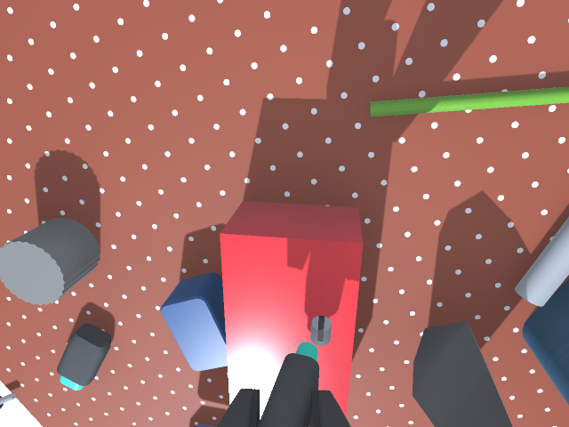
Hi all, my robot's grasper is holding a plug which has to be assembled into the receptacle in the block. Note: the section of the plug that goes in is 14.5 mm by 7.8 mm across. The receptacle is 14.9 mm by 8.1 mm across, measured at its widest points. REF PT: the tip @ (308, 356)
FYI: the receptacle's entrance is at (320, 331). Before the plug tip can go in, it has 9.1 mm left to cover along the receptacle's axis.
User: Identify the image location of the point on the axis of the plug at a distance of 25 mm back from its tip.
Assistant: (289, 412)
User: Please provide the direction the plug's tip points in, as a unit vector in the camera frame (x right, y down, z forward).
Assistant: [0.30, -0.41, 0.86]
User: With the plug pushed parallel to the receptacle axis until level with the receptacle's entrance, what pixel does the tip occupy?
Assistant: (309, 340)
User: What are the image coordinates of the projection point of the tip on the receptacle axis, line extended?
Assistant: (319, 346)
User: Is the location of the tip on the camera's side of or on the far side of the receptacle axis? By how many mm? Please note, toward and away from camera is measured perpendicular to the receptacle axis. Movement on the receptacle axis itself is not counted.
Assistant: Far side, 5.2 mm
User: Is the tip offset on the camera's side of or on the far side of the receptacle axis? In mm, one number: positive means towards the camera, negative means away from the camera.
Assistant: -5.2
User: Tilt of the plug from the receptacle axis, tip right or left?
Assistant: Right
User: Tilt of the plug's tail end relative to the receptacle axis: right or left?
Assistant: Left
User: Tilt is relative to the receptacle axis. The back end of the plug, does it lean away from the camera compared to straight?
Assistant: Yes
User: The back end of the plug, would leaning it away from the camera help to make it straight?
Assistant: No
